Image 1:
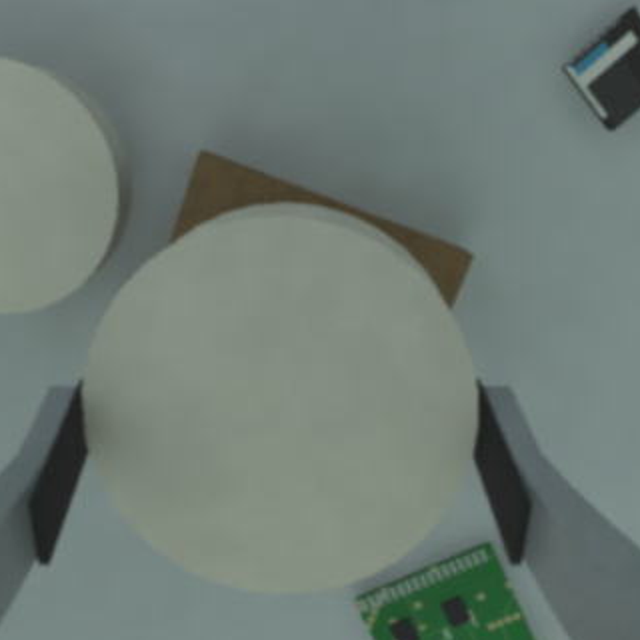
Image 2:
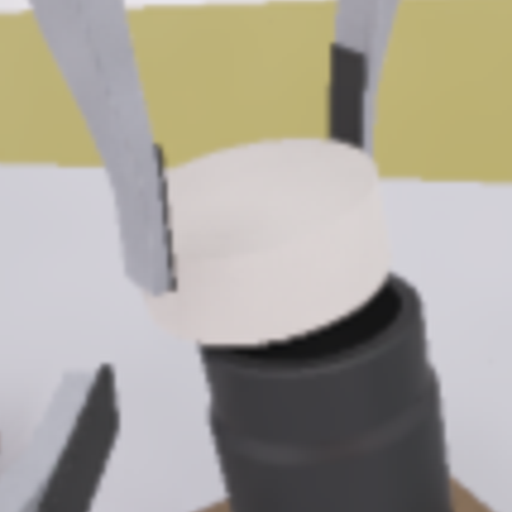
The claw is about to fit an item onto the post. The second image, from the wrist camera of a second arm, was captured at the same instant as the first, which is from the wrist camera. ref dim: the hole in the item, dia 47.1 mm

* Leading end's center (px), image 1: (286, 379)
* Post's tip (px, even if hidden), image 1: (291, 422)
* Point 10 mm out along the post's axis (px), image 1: (291, 443)
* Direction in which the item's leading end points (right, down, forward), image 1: [0.07, -0.32, 0.95]
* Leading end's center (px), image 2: (268, 276)
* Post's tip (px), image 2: (308, 312)
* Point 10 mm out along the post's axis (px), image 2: (300, 267)
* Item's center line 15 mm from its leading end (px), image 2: (252, 208)
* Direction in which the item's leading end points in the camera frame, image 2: [0.17, 0.79, 0.59]
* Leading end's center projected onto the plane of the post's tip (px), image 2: (274, 305)
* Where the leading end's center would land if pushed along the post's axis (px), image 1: (285, 367)
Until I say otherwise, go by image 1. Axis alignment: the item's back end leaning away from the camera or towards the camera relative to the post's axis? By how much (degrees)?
0°
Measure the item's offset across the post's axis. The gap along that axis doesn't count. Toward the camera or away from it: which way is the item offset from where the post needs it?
Toward
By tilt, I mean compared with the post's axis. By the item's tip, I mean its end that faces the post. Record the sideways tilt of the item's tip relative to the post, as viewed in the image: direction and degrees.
Right, 4°
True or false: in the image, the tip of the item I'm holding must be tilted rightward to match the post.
False
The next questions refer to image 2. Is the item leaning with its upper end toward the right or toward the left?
Its upper end is leaning toward the left.
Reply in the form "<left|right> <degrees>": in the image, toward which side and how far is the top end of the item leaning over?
left 2
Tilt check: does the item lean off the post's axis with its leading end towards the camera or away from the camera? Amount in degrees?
Away, 3°
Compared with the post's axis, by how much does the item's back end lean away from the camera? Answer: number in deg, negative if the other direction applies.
-3
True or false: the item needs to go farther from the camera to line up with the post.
False
